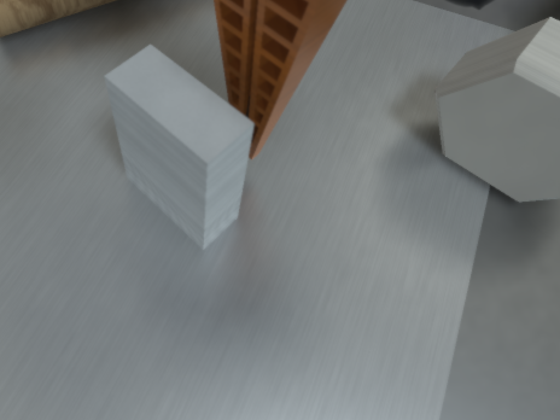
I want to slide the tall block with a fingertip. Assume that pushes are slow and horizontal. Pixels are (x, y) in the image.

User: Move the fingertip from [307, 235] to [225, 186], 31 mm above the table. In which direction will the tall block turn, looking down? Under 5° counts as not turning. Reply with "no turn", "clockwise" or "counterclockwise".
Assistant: no turn
